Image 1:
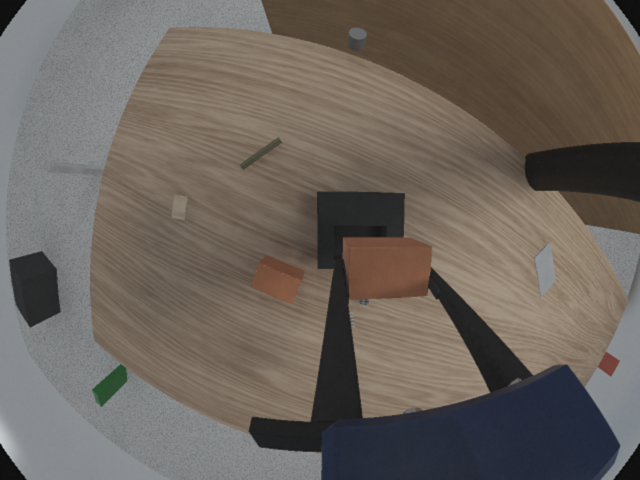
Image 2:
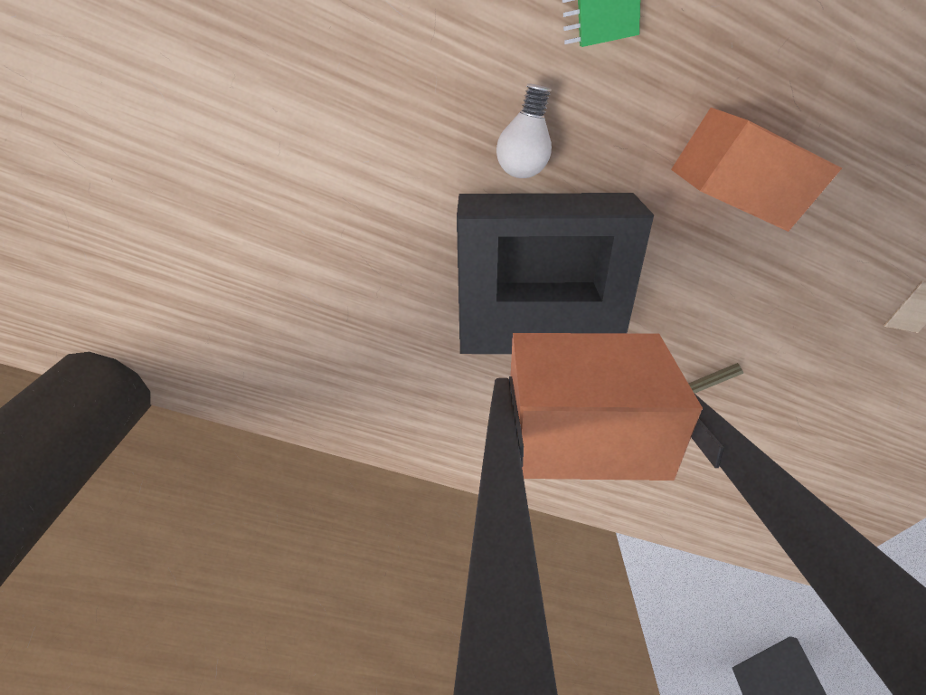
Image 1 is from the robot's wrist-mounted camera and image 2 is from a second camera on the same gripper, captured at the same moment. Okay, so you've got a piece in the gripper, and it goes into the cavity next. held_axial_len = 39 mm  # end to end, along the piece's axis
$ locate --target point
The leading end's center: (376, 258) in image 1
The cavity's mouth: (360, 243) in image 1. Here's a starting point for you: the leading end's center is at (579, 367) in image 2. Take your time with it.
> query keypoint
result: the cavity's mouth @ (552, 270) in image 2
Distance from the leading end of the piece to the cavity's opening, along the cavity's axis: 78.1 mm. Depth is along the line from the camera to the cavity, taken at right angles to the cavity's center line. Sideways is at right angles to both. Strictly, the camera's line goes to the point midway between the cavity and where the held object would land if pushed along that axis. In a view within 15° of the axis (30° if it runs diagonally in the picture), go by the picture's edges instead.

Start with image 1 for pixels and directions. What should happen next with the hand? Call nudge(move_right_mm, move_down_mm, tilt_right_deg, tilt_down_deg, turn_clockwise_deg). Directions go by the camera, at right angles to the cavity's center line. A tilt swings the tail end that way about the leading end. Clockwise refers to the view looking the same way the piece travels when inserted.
nudge(-0.5, 1.3, 0, 0, 0)
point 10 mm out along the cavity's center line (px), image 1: (361, 244)
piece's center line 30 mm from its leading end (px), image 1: (387, 269)
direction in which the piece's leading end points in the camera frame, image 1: [0.01, -0.15, 0.99]
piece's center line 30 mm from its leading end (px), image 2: (596, 425)
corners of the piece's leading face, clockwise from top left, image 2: (514, 333), (655, 334), (638, 397), (511, 396)
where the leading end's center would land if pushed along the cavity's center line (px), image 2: (551, 272)
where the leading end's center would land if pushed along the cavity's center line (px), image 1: (360, 241)
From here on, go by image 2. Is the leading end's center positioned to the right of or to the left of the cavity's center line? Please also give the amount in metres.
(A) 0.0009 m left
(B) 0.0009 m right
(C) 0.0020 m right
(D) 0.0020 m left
A
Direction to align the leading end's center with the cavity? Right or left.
right
